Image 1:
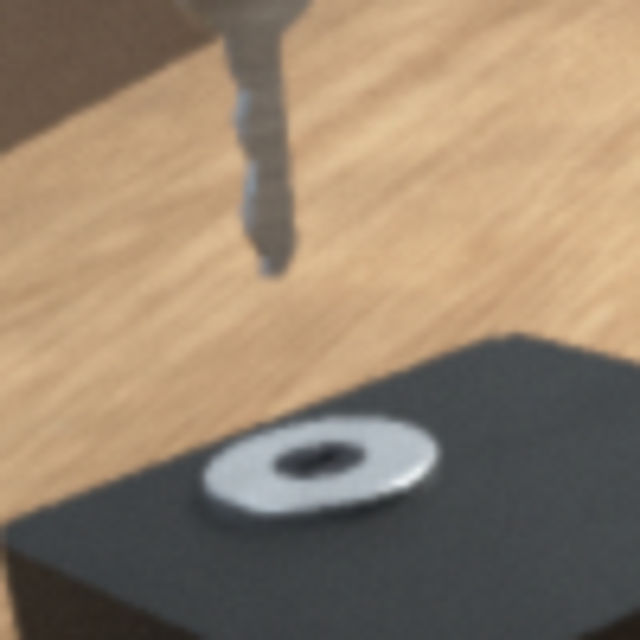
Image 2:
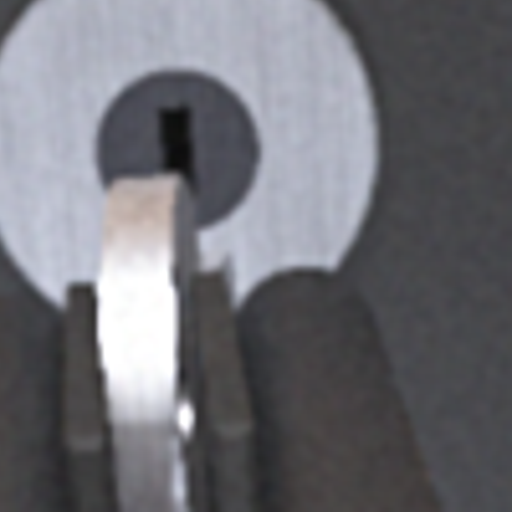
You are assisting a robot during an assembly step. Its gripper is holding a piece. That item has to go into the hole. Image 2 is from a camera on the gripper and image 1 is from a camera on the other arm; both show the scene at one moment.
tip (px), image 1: (272, 277)
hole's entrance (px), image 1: (319, 460)
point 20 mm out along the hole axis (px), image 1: (298, 314)
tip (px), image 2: (219, 295)
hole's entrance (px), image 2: (177, 152)
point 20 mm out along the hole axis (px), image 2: (174, 206)
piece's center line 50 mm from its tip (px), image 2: (142, 421)
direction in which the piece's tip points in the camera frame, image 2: [0.10, -0.26, 0.96]
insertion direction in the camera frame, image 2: [0.01, -0.37, 0.93]
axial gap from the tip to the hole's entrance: 26.7 mm
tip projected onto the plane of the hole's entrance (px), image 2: (217, 212)
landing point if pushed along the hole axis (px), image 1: (302, 476)

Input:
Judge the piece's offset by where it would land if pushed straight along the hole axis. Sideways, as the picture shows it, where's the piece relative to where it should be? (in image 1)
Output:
Too far left

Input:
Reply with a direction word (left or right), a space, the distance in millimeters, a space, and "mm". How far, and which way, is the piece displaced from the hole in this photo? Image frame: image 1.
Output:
left 2.6 mm

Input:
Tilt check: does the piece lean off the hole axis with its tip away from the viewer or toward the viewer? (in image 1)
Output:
toward

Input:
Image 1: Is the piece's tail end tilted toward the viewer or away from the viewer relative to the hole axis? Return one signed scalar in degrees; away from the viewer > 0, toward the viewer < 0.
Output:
7

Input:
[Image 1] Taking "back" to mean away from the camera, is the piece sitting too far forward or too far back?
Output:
too far forward

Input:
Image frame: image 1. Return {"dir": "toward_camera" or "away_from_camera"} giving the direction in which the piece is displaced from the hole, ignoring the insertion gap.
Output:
{"dir": "toward_camera"}

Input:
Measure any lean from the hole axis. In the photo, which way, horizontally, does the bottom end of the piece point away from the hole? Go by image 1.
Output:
Left

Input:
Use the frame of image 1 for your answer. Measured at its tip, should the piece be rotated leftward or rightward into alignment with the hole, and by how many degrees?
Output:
Rightward, 4°

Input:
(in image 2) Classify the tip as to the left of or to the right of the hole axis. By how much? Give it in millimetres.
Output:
right, 3.1 mm
